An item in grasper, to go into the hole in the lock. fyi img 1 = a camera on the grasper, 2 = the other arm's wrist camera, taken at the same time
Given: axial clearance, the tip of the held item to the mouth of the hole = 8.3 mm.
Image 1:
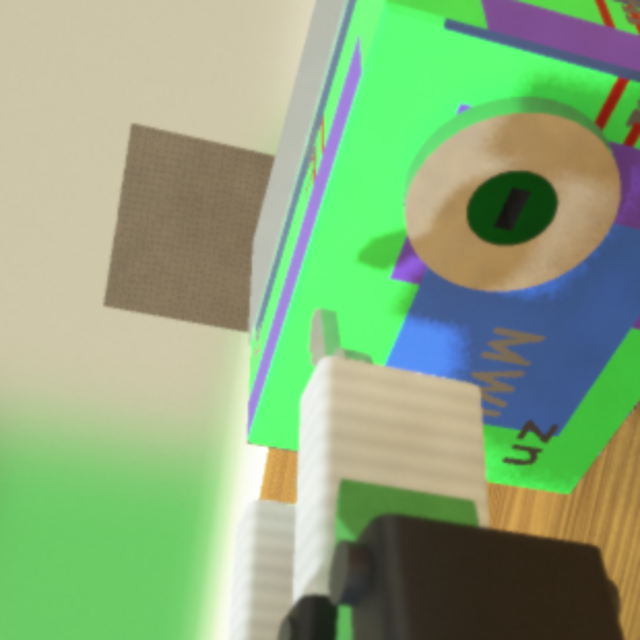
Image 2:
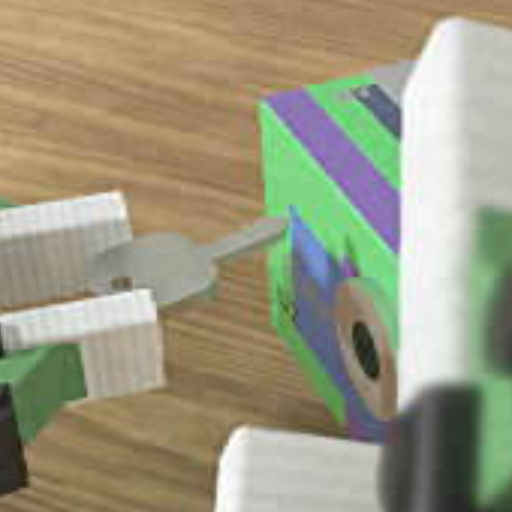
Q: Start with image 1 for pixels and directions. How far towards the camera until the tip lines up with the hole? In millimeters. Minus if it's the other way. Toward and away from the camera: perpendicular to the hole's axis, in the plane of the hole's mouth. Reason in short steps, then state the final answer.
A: Image 1: tip at (320,317), hole at (511,209)
Image 2: tip at (286,222), hole at (365,350)
Let g be the gap along the axis, d the offset away from image 1's camera, and s the offset to the right in image 1
s ≈ -27.2 mm
In image 1 it looks 7.5 mm out along the axis: 0.61 g + 0.78 d + 0.13 s = 7.5
In image 2 it looks 7.3 mm out along the axis: 0.94 g + 0.31 d + 0.11 s = 7.3
Solving: g = 8.5 mm, d = 7.5 mm
Answer: 7.5
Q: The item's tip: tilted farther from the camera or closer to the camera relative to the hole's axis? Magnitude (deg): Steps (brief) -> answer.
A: Tip at (320,317)
10 mm back along its center line: (325,357)
If it were straight, that would be at (321,369)
The difference has a component of 10.5 px closer to the camera
At about 5.54 px/mm, that's 10.5 / 5.54 = 1.9 mm
Its tail end leans asin(1.9 / 10) = 11° that way, so its tip points farther from the camera
Answer: 11 degrees farther
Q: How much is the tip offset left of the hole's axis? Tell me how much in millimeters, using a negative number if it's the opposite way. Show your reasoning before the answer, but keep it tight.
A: Tip at (320,317), hole at (511,209)
Gap along the axis ≈ 8.3 mm
Pushed straight in, it lands at (320,277)
Its miss has a component of 198.2 px left
Scale that way ≈ 7.3 px/mm
Offset = 198.2 / 7.3 = 27.2 mm
Answer: 27.2
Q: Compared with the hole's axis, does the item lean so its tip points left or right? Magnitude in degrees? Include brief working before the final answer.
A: Tip at (320,317)
10 mm back along its center line: (325,357)
If it were straight, that would be at (321,369)
The difference has a component of 6.0 px right
At about 7.73 px/mm, that's 6.0 / 7.73 = 0.8 mm
Its tail end leans asin(0.8 / 10) = 5° that way, so its tip points left
Answer: 5 degrees left
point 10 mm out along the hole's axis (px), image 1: (522,257)
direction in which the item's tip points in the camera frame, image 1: [-0.09, -0.63, 0.77]
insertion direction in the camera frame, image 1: [-0.04, -0.77, 0.63]
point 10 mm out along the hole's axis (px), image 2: (318,365)
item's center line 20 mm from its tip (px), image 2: (196,259)
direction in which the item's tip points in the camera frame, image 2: [0.77, -0.37, 0.52]
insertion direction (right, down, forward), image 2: [0.88, -0.27, 0.38]
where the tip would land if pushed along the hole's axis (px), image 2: (325,211)
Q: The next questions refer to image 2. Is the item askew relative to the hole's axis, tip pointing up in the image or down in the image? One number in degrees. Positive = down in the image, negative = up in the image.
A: -7
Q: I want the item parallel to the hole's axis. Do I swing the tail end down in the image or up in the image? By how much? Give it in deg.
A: 7 degrees up
